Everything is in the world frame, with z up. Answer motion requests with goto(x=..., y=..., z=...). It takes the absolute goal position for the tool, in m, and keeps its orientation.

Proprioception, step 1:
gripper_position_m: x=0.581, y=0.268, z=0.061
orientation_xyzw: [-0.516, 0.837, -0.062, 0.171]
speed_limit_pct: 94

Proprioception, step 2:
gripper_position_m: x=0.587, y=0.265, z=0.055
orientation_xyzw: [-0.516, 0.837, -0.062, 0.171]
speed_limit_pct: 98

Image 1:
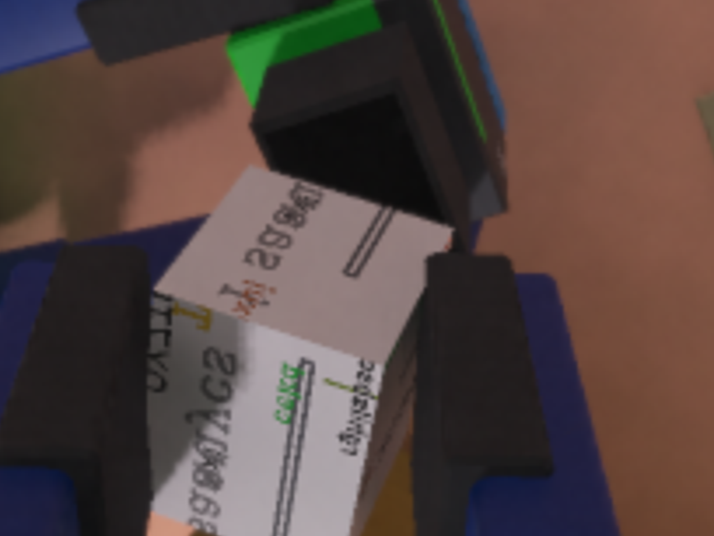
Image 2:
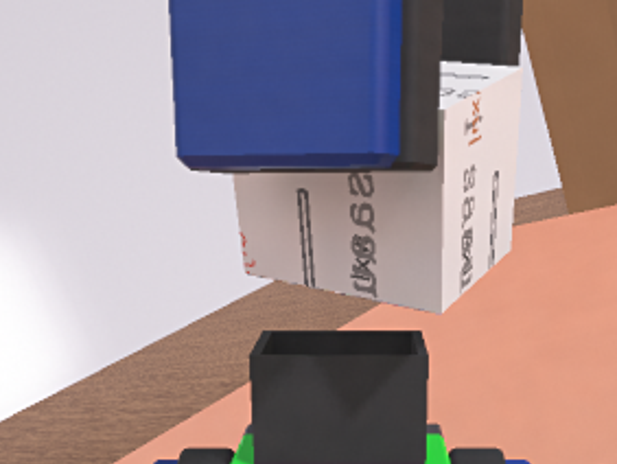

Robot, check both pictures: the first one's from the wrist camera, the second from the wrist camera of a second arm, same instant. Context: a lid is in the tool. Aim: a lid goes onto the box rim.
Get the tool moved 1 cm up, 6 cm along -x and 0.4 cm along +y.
goto(x=0.527, y=0.269, z=0.065)
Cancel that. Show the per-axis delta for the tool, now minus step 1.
x=0.006, y=-0.003, z=-0.006
